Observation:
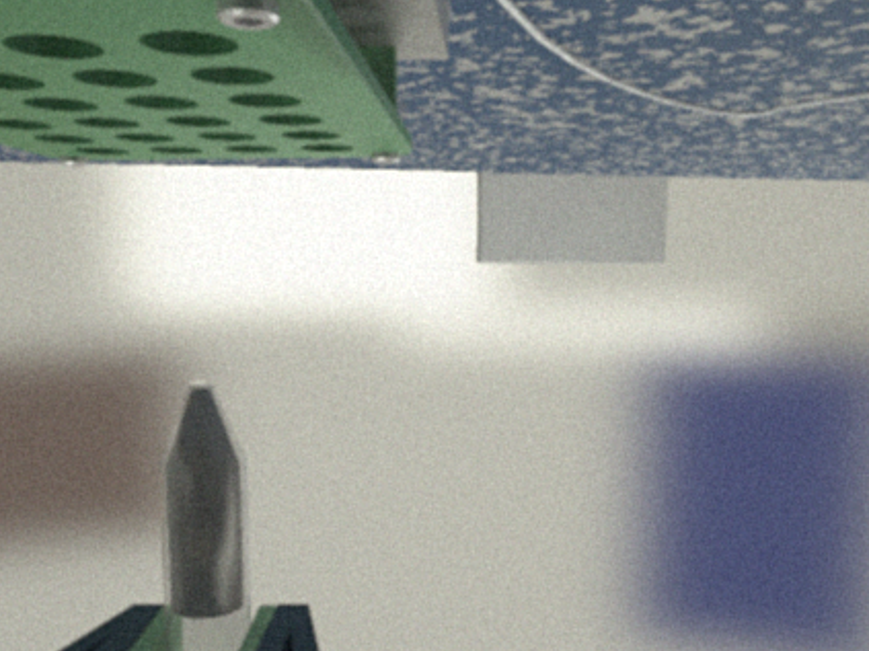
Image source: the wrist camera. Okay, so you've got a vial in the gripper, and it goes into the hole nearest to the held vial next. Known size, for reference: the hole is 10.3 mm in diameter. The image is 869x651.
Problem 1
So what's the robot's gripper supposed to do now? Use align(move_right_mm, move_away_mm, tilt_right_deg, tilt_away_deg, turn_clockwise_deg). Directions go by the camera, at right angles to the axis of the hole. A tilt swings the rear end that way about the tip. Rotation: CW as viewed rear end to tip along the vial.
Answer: align(0.0, -0.2, 0, 0, 0)
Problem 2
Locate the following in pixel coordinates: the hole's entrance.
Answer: (189, 44)
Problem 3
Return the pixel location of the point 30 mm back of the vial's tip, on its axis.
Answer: (209, 638)
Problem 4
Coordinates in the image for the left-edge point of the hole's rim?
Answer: (138, 40)
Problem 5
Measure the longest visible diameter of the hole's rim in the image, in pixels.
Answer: 101 px
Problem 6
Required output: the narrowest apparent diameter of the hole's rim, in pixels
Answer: 25 px
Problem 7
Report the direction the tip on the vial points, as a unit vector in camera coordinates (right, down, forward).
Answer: [0.00, -0.99, -0.14]
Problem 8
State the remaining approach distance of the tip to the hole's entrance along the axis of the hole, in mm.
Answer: 36.1 mm
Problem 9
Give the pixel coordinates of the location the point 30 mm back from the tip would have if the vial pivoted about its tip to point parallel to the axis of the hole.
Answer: (208, 638)
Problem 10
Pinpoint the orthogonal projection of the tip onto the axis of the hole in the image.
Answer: (200, 382)
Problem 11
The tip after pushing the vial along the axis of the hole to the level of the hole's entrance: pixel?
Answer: (189, 44)
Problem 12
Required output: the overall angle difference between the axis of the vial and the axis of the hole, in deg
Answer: 0 degrees
